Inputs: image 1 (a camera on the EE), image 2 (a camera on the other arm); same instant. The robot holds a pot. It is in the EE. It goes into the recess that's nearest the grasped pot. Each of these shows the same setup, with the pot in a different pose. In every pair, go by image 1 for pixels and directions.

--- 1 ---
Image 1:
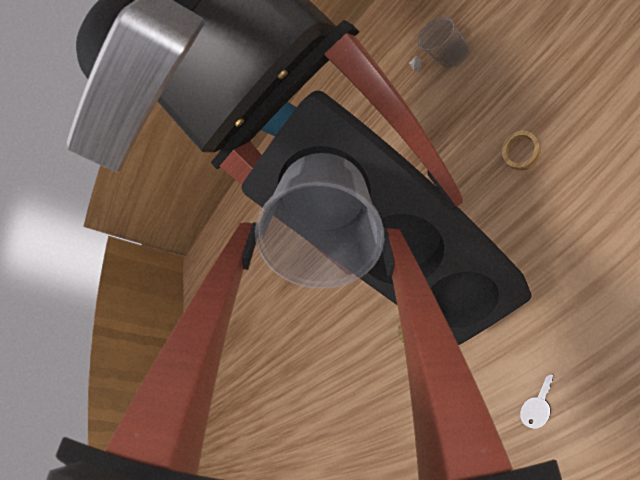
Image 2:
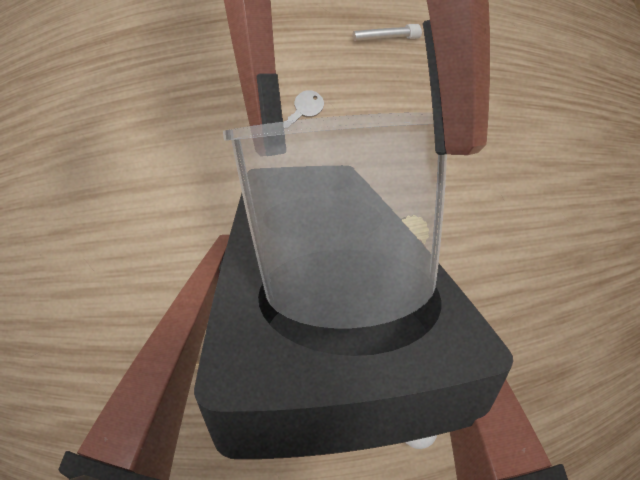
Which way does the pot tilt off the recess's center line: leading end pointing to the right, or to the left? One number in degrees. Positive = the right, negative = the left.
-7.6
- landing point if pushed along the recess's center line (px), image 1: [324, 191]
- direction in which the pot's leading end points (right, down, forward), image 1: [0.06, -0.56, 0.83]

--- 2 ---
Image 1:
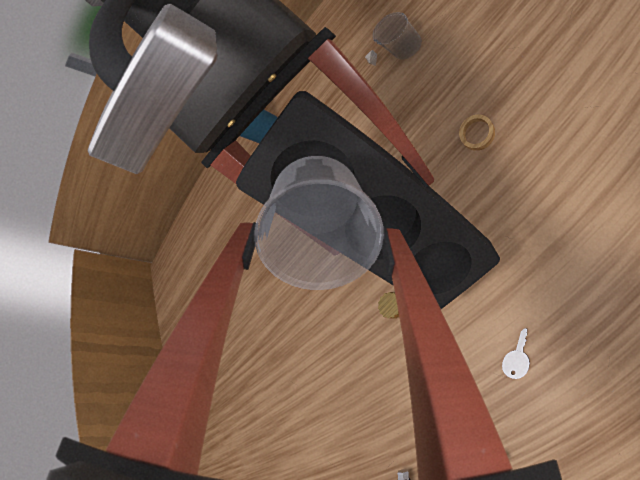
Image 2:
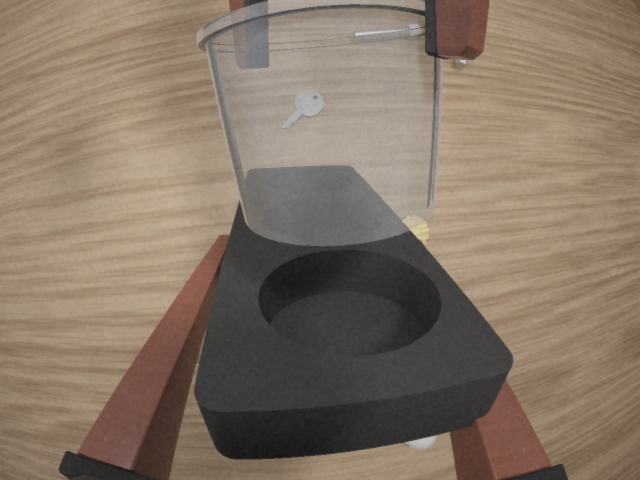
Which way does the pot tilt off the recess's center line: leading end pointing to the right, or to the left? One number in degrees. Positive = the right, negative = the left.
-3.4
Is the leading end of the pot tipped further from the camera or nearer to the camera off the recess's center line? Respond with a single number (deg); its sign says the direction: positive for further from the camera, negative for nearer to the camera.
+4.1
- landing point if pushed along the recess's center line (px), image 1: [317, 177]
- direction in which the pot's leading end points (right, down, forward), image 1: [-0.03, -0.51, 0.86]

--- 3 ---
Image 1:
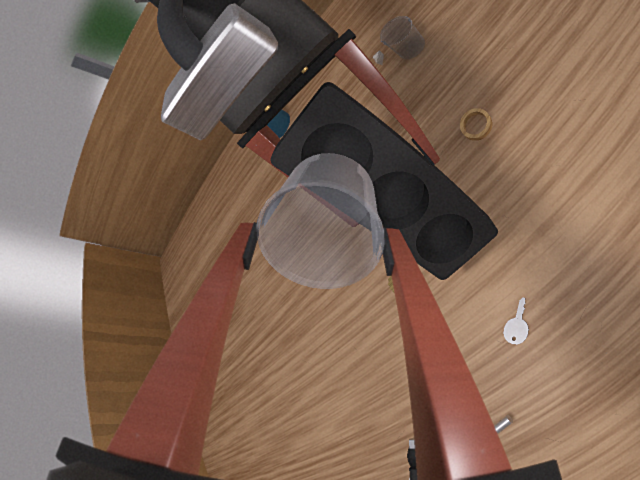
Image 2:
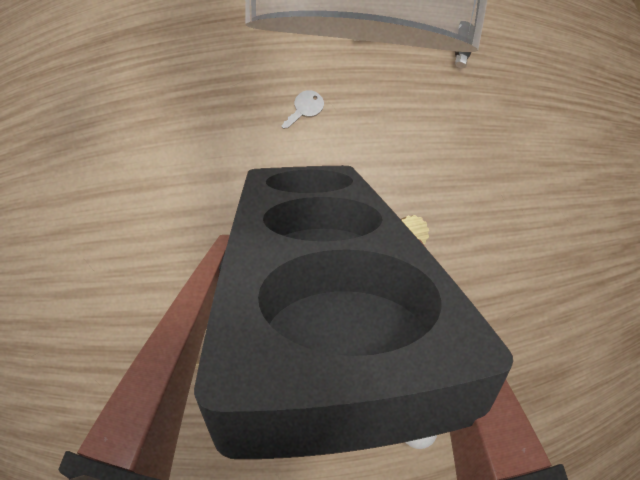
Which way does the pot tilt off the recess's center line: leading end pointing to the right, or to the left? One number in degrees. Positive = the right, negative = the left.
+6.7
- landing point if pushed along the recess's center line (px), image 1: [329, 151]
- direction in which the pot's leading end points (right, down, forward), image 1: [0.15, -0.56, 0.82]
